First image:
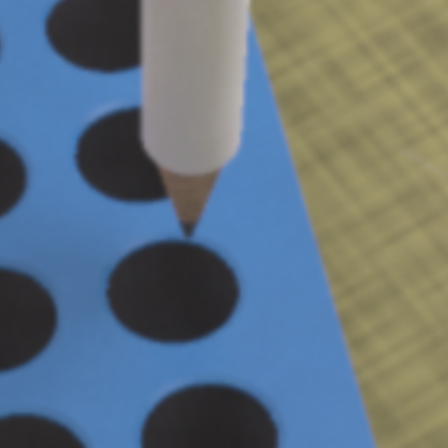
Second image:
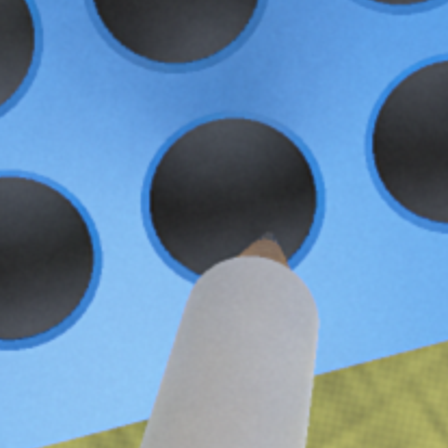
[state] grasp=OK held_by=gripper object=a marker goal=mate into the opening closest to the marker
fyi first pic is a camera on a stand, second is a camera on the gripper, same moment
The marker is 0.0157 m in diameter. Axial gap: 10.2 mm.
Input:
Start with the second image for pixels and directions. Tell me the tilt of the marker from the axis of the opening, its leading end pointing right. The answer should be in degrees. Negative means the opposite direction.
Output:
8
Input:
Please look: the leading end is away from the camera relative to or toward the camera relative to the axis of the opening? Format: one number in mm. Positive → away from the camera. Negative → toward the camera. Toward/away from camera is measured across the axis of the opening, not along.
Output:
3
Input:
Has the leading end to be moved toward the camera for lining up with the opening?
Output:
yes
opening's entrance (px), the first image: (173, 287)
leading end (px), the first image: (188, 235)
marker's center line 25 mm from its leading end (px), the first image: (190, 162)
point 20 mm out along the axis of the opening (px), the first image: (174, 218)
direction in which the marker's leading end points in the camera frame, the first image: [-0.20, 0.49, 0.85]
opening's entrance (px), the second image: (233, 202)
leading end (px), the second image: (269, 238)
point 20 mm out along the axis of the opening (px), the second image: (244, 243)
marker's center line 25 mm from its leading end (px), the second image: (256, 297)
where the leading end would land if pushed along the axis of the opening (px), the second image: (262, 217)
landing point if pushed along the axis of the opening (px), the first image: (187, 270)
